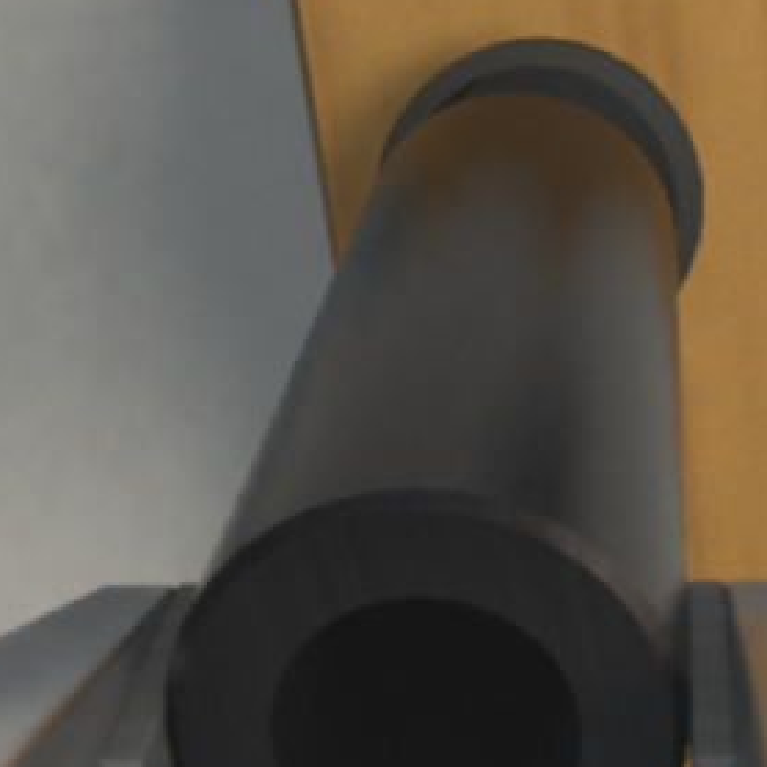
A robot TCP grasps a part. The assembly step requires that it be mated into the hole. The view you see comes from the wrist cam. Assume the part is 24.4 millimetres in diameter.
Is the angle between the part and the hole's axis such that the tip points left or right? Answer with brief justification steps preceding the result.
Tip at [519, 245]
50 mm back along its center line: [466, 527]
If it were straight, that would be at [414, 382]
The difference has a component of 44.9 px right
At about 18.08 px/mm, that's 44.9 / 18.08 = 2.5 mm
Its back end leans asin(2.5 / 50) = 3° that way, so its tip points left
Answer: Left
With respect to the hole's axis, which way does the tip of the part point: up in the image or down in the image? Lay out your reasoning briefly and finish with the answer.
Tip at [519, 245]
50 mm back along its center line: [466, 527]
If it were straight, that would be at [414, 382]
The difference has a component of 148.2 px down in the image
At about 17.6 px/mm, that's 148.2 / 17.6 = 8.4 mm
Its back end leans asin(8.4 / 50) = 10° that way, so its tip points up in the image
Answer: Up
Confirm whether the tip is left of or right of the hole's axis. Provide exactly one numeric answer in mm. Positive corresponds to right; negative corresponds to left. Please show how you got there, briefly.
Tip at [519, 245], hole at [538, 207]
Gap along the axis ≈ 22.4 mm
Pushed straight in, it lands at [548, 208]
Its miss has a component of 10.6 px right
Scale that way ≈ 11.24 px/mm
Offset = 10.6 / 11.24 = 0.9 mm
Answer: 0.9
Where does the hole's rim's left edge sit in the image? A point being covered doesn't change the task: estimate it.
[399, 206]
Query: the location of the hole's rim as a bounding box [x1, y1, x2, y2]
[399, 65, 677, 344]
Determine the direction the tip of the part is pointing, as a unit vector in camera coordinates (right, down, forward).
[-0.02, -0.41, 0.91]
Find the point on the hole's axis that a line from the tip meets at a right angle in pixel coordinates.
[507, 244]
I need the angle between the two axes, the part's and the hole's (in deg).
10°
